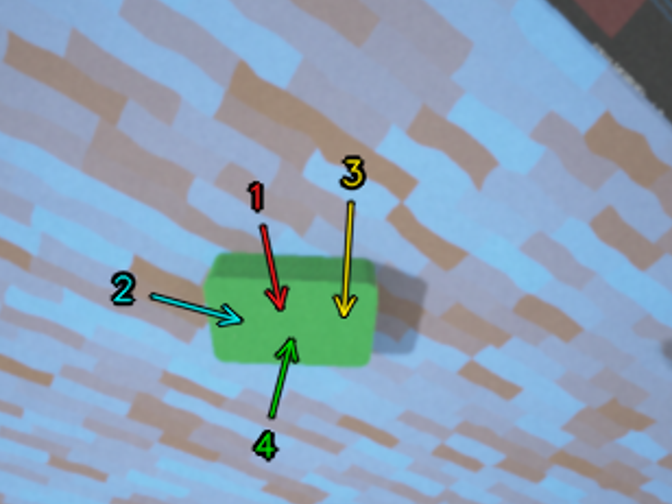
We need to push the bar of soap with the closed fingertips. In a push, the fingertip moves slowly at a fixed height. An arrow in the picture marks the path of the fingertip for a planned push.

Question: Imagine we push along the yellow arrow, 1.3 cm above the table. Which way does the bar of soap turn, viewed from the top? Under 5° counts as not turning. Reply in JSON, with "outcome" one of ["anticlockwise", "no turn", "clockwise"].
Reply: {"outcome": "clockwise"}
